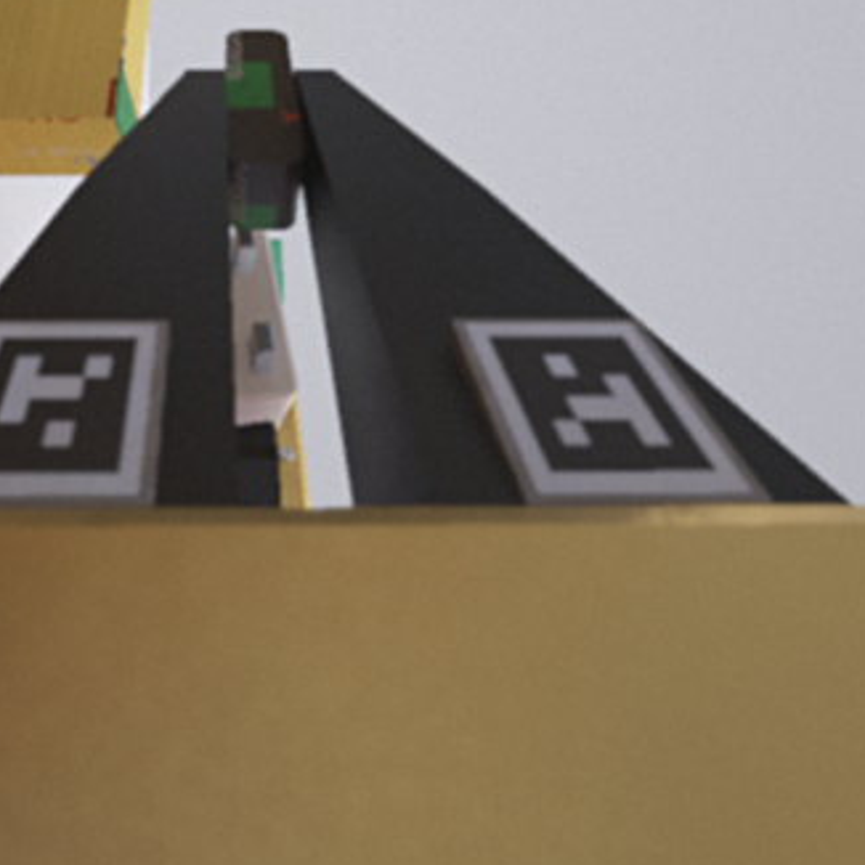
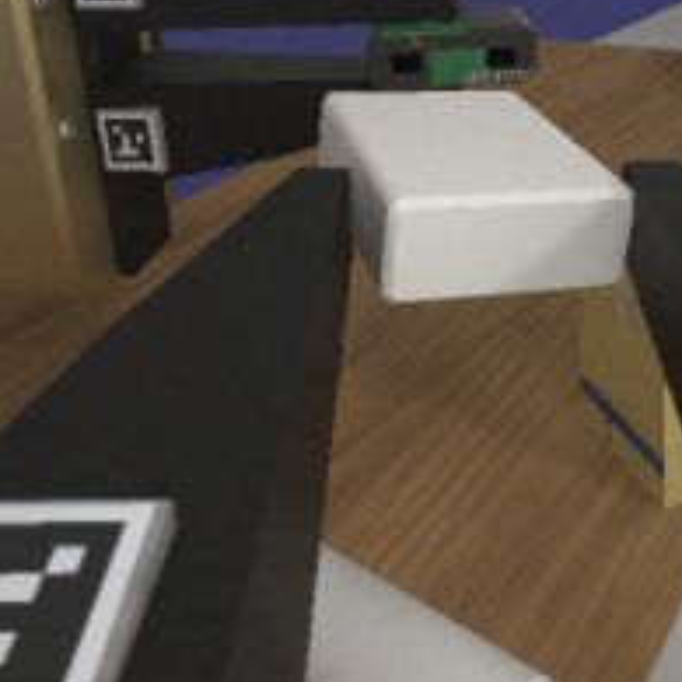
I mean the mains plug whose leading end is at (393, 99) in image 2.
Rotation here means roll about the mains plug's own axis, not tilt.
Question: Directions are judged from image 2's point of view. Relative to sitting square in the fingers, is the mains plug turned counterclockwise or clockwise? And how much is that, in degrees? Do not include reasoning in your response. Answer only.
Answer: clockwise, 7°
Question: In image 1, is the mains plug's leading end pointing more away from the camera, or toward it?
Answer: toward
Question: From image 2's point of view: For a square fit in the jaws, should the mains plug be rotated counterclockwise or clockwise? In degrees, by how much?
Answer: counterclockwise, 7°
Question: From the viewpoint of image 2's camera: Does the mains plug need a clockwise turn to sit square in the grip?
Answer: no
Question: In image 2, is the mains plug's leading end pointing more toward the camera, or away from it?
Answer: away
